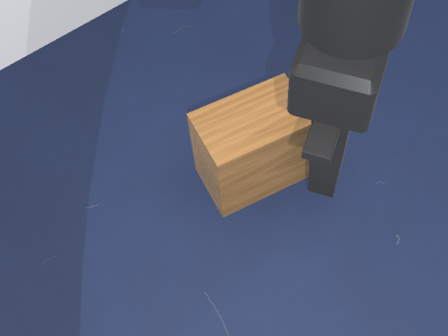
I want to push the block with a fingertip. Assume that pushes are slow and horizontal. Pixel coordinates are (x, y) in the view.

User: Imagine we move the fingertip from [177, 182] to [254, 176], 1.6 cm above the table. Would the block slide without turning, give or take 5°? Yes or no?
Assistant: No
